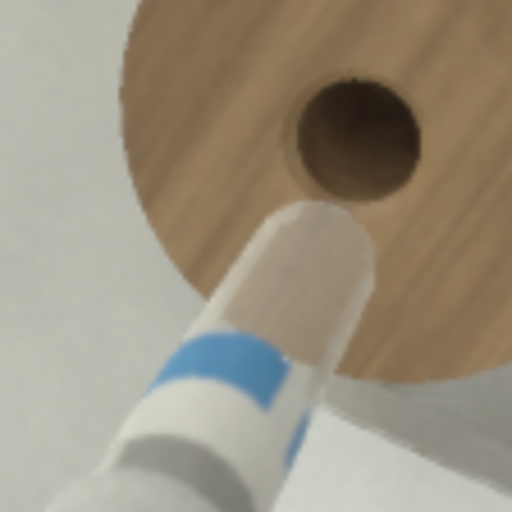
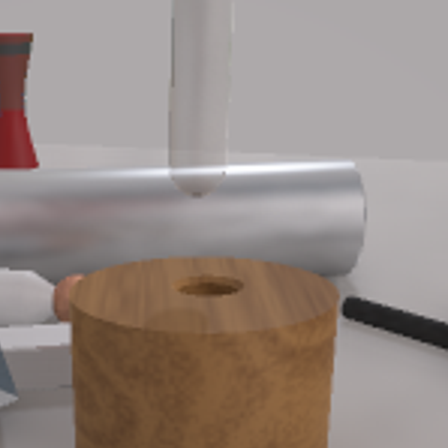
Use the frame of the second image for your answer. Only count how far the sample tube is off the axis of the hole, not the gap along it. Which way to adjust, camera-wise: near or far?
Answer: Near.

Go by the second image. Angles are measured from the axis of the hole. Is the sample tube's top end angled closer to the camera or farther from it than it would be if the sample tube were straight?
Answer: It's angled closer to the camera.

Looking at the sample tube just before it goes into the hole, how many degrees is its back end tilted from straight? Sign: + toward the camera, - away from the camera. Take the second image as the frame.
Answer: +3°

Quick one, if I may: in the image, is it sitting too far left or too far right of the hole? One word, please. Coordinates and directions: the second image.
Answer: left

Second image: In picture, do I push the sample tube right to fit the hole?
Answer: Yes
